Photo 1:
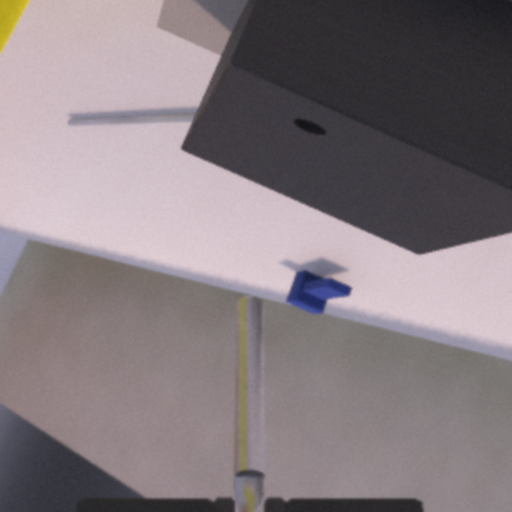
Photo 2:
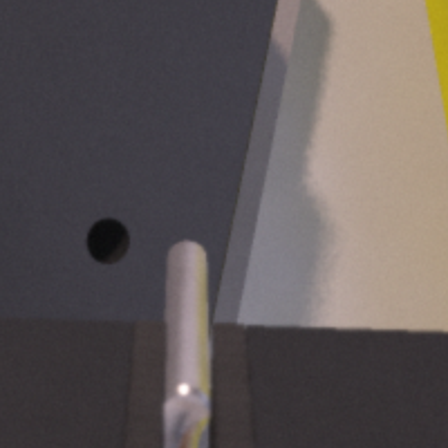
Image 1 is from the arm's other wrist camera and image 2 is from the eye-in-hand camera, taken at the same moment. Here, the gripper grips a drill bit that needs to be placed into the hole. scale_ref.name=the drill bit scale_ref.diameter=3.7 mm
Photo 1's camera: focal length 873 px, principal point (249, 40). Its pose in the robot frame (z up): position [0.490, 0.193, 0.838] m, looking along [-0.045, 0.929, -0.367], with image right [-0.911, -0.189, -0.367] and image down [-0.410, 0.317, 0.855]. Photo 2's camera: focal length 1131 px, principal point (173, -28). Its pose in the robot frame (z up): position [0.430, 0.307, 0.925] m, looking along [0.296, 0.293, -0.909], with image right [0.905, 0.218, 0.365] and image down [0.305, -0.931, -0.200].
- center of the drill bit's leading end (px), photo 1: (249, 301)
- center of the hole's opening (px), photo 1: (309, 127)
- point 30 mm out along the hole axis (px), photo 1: (233, 326)
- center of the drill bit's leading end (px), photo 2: (186, 257)
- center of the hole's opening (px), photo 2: (108, 241)
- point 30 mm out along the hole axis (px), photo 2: (211, 246)
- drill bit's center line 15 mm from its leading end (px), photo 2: (186, 347)
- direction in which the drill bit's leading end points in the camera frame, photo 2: [0.02, -0.24, 0.97]
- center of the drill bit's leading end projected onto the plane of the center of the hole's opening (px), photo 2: (100, 250)
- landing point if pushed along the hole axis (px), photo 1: (316, 127)
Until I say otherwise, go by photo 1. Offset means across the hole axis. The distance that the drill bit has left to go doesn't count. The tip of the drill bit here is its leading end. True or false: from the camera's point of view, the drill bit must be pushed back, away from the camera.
True
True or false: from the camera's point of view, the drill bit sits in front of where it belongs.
True
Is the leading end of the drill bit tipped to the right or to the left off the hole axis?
left
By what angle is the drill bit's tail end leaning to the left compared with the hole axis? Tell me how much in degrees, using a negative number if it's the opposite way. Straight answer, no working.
-18
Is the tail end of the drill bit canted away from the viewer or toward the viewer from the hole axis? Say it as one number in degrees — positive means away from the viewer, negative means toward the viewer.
-29
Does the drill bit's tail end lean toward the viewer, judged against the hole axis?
yes
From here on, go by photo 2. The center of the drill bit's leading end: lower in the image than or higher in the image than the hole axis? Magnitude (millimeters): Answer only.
1.1 mm lower
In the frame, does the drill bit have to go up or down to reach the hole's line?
It has to go up in the frame.
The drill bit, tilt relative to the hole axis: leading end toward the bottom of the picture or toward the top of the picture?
up
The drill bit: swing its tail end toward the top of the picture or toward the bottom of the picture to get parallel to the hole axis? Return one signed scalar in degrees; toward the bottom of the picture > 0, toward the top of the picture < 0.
-28
